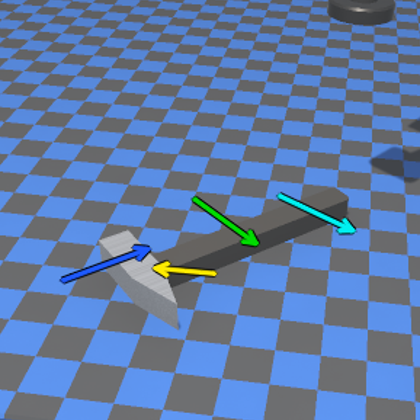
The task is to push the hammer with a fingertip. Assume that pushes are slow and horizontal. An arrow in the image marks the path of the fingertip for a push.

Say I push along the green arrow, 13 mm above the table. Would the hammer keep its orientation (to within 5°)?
No.
